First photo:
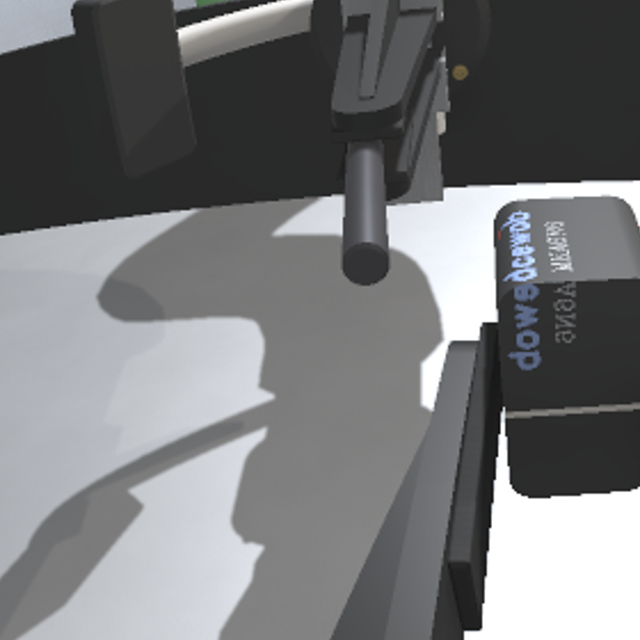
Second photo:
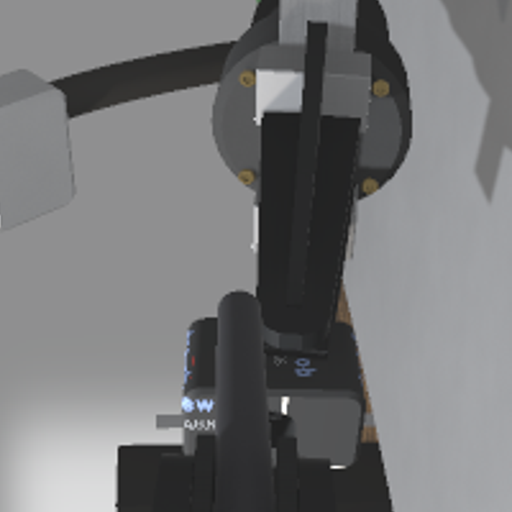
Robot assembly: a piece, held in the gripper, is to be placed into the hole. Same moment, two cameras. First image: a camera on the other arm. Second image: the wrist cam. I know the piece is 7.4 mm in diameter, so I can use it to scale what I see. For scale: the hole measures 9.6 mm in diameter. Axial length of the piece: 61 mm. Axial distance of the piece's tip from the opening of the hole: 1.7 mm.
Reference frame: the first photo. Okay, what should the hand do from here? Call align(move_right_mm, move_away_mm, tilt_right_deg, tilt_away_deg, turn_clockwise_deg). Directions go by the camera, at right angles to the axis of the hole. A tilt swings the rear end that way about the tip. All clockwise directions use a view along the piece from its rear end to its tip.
align(29.4, 3.8, 7, -1, 0)
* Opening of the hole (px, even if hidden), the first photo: [559, 298]
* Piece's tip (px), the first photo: [365, 266]
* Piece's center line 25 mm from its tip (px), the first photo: [364, 201]
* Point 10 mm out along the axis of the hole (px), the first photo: [554, 266]
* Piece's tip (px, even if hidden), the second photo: [239, 308]
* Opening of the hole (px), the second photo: [272, 430]
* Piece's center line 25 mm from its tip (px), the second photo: [241, 382]
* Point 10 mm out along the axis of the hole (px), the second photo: [273, 465]
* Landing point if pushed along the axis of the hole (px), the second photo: [239, 303]
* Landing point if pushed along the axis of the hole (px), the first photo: [364, 271]
